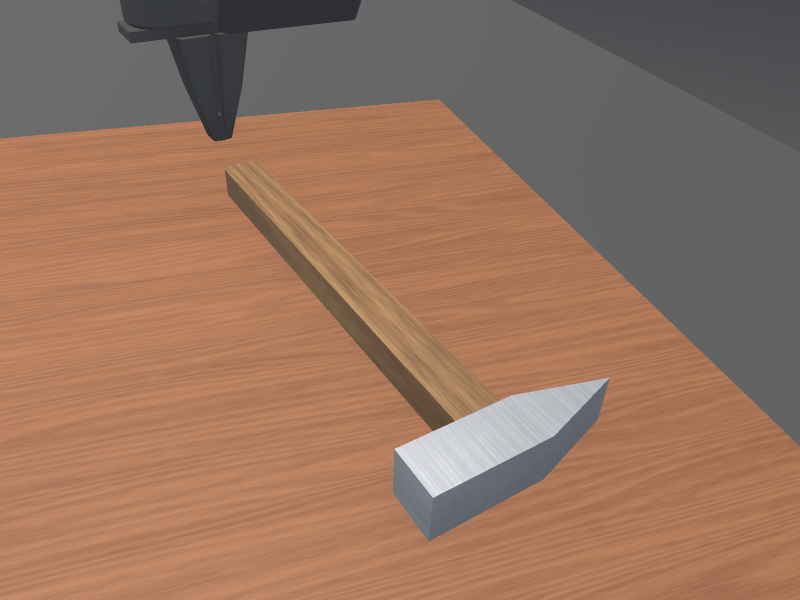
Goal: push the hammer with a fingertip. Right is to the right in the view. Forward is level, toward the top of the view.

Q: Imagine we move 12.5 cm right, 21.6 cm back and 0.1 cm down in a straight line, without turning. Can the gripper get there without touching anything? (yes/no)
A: no
